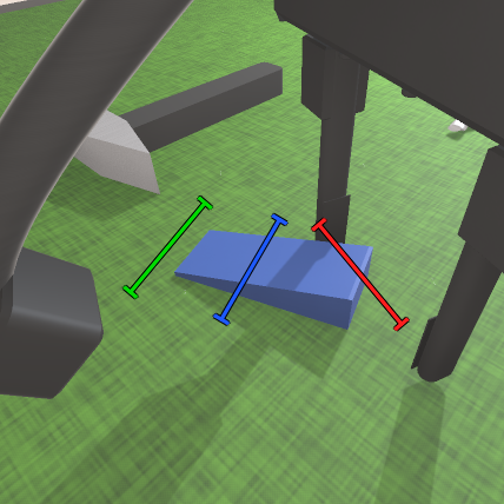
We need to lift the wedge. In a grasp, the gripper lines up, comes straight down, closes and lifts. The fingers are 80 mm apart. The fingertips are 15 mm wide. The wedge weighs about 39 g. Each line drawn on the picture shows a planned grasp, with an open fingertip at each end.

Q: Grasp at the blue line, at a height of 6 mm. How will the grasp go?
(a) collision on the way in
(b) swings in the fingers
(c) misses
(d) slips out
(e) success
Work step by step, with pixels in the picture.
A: Open fingertips: (221, 319) and (279, 219)
Way in: clear.
The fingers overlap it by 6 mm from their tips.
Width at the pads: 38 mm
Once gripped, the pads press on it head-on.
Weight: about 39 g
Center of mass: (291, 272), 21 mm horizontally from the middle of where it's gripped
The pads can hold that.
Answer: e
